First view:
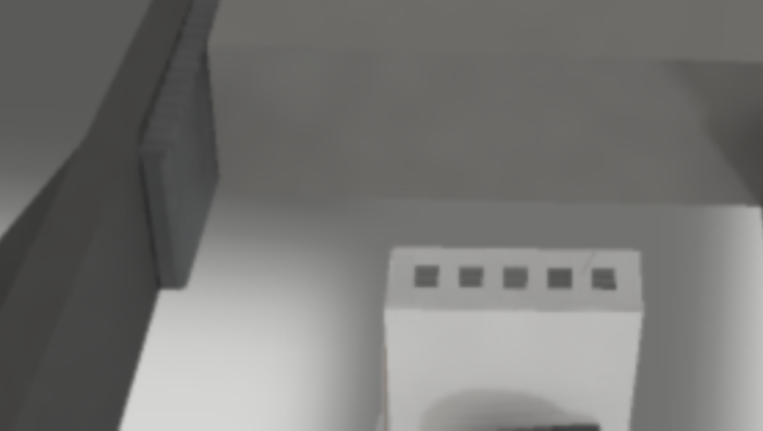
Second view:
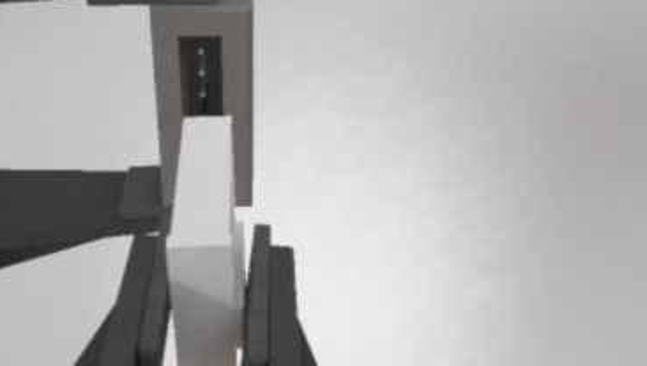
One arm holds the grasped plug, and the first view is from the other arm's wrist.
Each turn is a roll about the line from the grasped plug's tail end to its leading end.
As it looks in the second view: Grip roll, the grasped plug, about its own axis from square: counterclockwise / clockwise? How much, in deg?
counterclockwise, 7 degrees

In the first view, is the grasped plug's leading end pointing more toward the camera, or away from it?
toward

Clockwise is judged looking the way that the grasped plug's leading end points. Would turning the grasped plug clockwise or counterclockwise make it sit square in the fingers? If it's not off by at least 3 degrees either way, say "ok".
clockwise

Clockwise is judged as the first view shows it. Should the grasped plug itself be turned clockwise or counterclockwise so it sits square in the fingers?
counterclockwise

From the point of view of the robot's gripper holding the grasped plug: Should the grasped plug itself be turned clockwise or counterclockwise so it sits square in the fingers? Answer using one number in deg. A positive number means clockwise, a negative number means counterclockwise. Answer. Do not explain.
7
